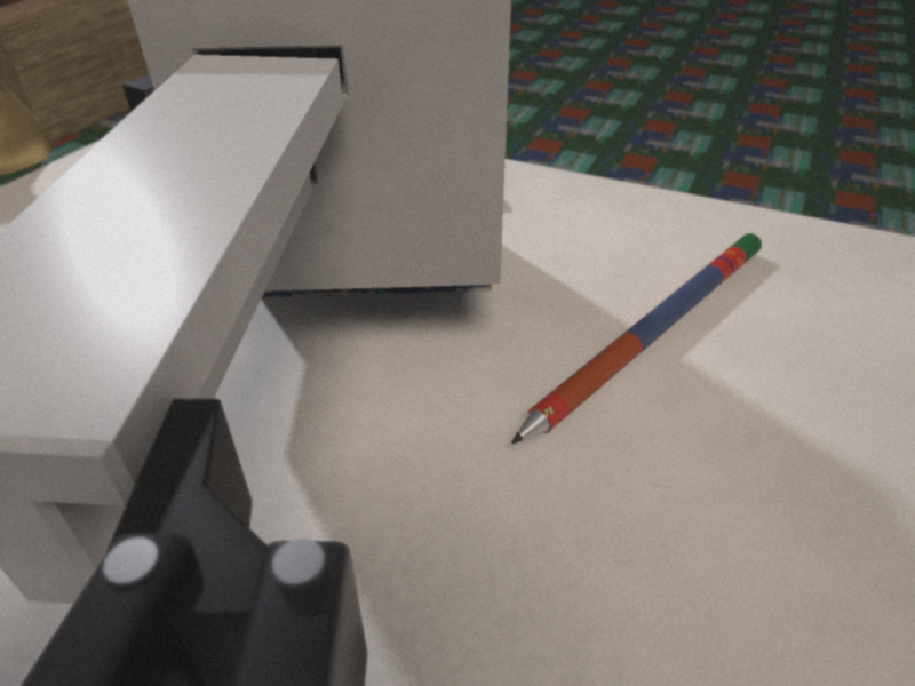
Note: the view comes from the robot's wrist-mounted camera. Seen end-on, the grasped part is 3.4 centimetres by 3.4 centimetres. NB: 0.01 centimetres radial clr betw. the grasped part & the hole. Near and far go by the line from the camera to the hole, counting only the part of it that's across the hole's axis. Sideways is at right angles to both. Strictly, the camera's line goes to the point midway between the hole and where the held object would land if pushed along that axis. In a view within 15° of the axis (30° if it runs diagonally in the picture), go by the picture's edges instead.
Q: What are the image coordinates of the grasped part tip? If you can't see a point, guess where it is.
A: (279, 125)
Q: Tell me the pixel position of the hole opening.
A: (281, 120)
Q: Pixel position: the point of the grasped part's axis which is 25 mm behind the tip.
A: (249, 171)
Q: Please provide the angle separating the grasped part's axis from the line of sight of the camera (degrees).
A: 29
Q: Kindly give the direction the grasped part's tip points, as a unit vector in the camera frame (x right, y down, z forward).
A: [0.06, -0.65, 0.75]
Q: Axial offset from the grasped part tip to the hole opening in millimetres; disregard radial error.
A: 3.1 mm
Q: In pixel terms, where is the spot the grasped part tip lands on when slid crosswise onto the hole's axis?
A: (279, 125)
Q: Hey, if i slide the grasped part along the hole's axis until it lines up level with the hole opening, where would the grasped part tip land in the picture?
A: (281, 120)
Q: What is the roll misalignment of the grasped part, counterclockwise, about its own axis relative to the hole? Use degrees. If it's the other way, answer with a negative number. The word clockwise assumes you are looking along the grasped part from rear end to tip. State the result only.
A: -1
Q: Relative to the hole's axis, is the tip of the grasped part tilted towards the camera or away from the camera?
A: Towards
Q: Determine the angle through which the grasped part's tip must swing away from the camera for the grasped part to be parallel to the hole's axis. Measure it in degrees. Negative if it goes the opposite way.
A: 4
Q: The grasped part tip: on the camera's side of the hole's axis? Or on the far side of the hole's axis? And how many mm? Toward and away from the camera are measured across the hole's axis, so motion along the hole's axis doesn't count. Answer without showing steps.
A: 0.0 mm
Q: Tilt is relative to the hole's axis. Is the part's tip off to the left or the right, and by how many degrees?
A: The right, 4°
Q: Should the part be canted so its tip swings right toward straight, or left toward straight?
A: Left
